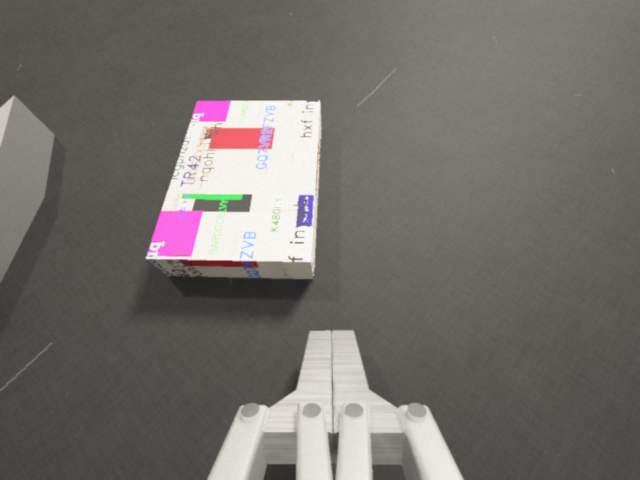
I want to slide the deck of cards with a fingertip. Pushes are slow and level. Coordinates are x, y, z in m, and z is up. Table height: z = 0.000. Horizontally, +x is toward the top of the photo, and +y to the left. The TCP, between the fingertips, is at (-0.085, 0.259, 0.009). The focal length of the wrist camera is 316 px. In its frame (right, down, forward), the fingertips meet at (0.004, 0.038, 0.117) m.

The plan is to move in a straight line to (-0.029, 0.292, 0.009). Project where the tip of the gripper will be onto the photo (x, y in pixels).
(257, 215)

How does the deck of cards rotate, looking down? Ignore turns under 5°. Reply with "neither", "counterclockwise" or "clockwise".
neither
